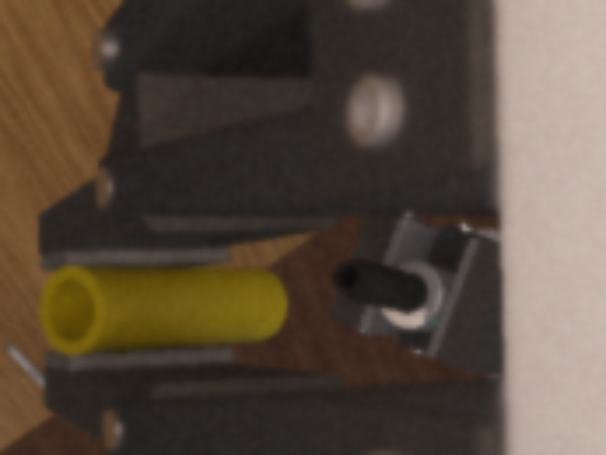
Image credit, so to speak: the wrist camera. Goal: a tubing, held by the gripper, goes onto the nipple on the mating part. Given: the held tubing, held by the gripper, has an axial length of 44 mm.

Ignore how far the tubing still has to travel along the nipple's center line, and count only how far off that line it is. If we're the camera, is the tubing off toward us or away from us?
away from us
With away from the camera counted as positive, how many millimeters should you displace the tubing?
-2 mm
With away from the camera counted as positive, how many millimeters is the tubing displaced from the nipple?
2 mm
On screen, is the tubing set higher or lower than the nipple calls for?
lower
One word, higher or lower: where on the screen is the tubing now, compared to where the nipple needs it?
lower
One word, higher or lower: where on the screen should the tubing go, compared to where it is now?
higher
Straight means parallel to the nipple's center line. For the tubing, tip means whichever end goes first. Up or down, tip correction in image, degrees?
Down 8°
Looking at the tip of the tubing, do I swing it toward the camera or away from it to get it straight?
Toward
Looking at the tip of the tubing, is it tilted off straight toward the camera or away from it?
Away
